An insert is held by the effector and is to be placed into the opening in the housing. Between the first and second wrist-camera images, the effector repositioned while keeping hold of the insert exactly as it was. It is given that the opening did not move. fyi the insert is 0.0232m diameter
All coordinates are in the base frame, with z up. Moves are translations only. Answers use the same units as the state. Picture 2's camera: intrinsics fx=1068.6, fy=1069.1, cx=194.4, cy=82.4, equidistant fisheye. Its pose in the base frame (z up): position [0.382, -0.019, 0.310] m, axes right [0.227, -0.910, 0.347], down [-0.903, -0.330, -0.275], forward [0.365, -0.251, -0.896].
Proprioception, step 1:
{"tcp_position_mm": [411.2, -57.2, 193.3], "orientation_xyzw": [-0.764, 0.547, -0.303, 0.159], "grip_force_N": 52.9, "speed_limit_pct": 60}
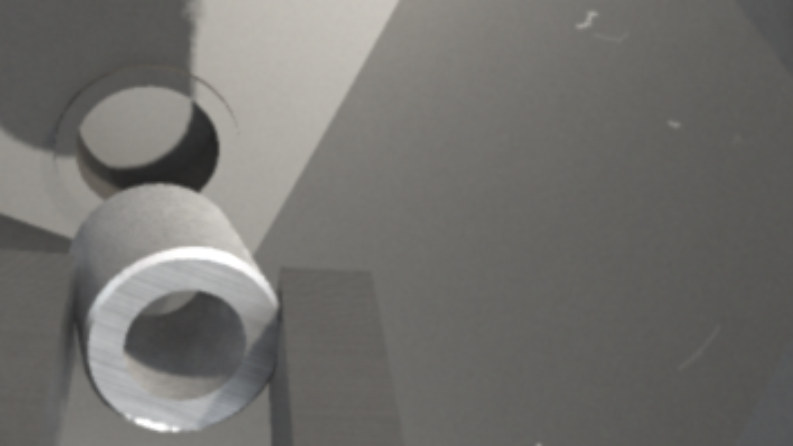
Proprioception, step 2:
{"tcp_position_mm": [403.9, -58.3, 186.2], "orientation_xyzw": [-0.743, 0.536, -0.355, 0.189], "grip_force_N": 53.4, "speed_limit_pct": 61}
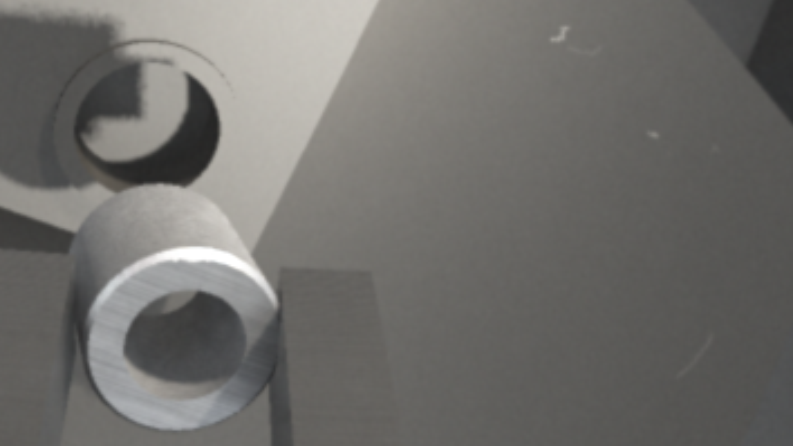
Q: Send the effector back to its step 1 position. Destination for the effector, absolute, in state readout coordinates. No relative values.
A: [411.2, -57.2, 193.3]

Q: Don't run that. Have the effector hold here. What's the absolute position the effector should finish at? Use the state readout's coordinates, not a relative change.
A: [403.9, -58.3, 186.2]
